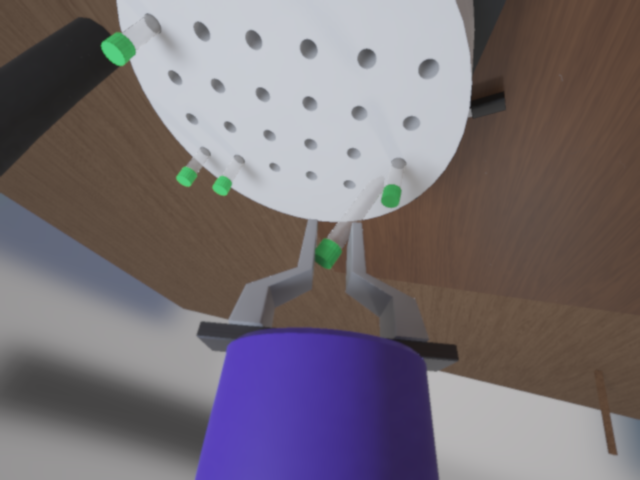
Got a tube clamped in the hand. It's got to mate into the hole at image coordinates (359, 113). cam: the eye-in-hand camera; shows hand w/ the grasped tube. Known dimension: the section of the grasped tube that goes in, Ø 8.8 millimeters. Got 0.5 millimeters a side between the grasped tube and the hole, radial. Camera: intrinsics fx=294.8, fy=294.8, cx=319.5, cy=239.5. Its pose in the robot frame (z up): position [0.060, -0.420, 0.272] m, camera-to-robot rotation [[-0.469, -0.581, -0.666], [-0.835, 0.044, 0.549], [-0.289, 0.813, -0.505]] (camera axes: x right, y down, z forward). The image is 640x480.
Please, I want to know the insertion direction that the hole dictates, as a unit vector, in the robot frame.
[0.00, 0.00, -1.00]

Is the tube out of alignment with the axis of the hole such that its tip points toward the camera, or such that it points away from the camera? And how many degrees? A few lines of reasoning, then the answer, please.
If it were straight, the tube would be seen about 45° from end-on
It's seen about 50° from end-on
Its back end leans 50 - 45 = 5° away from the camera, so its tip points toward the camera
So: toward, 5°

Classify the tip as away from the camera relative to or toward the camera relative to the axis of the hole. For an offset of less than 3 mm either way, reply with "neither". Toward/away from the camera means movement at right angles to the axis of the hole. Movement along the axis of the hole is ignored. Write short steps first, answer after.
Tip at (382, 177), hole at (359, 113)
Gap along the axis ≈ 33.1 mm
Pushed straight in, it lands at (392, 138)
Its miss has a component of 14.7 px away from the camera
Scale that way ≈ 1.49 px/mm
Offset = 14.7 / 1.49 = 9.9 mm
So: away

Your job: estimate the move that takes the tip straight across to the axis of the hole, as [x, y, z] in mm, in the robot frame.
[21.2, 13.1, 0.0]

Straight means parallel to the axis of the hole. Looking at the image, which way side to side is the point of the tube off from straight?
Right

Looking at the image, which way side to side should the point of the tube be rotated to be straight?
Left

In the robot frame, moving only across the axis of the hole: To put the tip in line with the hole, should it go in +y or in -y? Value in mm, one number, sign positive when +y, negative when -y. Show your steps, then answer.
Move right ≈ -22.9 mm, along [-0.57, -0.82, 0.00]
Move away from the camera ≈ -9.9 mm, along [-0.82, 0.57, 0.00]
y: -22.9 × -0.82 + -9.9 × 0.57 = 13.1 mm
So: +13.1

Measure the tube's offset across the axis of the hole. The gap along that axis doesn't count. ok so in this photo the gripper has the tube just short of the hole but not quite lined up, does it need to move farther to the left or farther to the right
farther to the left

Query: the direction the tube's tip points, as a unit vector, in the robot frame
[-0.10, -0.28, -0.96]

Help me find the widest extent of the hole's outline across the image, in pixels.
17 px

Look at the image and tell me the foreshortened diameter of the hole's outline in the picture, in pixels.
15 px

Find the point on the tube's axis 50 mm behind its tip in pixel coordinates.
(332, 245)

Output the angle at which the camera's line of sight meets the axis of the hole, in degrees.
35°
